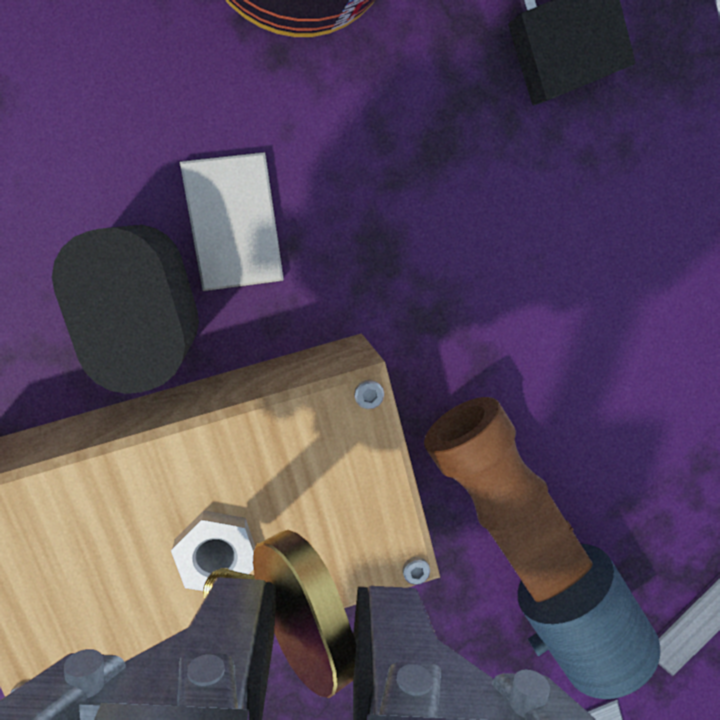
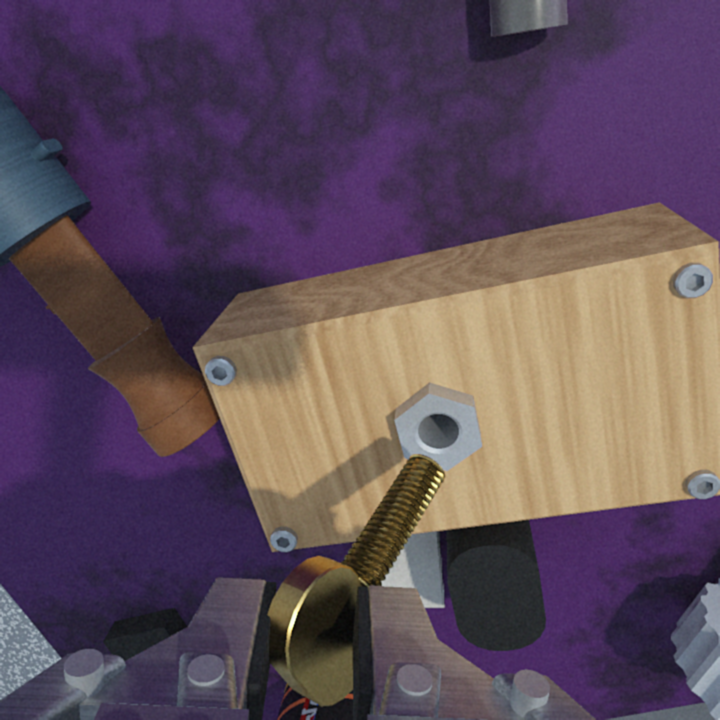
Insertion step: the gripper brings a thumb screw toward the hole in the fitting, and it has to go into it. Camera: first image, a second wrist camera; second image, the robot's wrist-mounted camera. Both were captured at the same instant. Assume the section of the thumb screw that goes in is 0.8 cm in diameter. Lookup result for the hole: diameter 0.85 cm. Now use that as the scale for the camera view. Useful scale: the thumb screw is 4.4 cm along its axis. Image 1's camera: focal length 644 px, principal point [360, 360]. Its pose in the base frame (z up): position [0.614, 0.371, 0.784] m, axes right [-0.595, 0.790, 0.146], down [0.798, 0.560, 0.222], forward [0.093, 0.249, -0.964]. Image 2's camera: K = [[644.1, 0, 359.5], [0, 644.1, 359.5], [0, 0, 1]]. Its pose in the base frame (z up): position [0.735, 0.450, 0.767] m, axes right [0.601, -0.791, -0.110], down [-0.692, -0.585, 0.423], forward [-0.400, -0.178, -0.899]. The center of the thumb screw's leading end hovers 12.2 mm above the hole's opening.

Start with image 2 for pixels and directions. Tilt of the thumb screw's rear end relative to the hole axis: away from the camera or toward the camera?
Away
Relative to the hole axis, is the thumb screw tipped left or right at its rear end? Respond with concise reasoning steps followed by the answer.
Leading end at [427, 467]
30 mm back along its center line: [342, 603]
If it were straight, that would be at [424, 583]
The difference has a component of 85.6 px left
At about 6.42 px/mm, that's 85.6 / 6.42 = 13.3 mm
Its rear end leans asin(13.3 / 30) = 26° that way, so its leading end points right
So: Left
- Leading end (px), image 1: [220, 588]
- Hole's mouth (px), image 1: [214, 558]
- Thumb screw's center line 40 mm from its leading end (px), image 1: [318, 617]
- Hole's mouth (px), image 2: [438, 433]
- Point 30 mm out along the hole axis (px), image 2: [438, 529]
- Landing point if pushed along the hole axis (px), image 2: [428, 433]
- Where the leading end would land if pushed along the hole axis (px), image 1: [224, 557]
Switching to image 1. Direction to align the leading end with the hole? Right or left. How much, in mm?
Left, 2.0 mm
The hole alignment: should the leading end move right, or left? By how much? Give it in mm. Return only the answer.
Left, 2.0 mm
